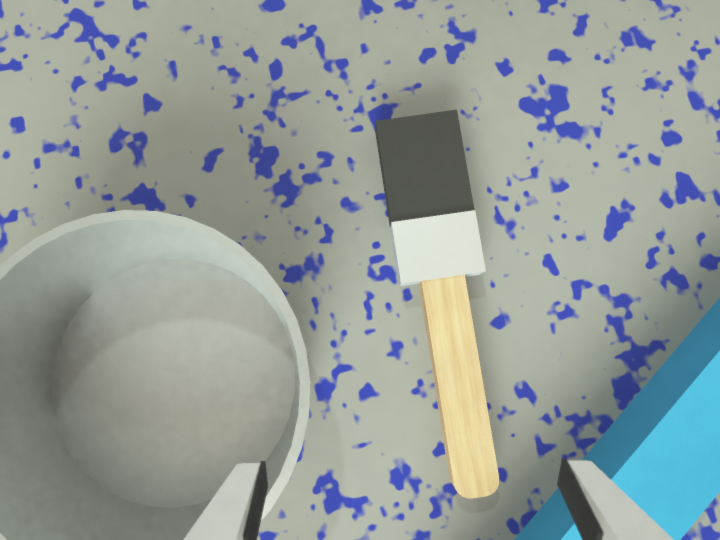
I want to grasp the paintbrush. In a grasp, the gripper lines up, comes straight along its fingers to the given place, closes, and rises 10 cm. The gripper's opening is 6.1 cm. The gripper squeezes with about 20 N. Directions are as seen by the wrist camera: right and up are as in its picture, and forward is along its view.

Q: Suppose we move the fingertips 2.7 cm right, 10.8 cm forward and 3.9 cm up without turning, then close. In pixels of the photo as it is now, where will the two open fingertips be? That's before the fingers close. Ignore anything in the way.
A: (378, 278) and (523, 277)

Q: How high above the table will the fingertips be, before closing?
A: 0.8 cm

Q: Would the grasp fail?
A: No
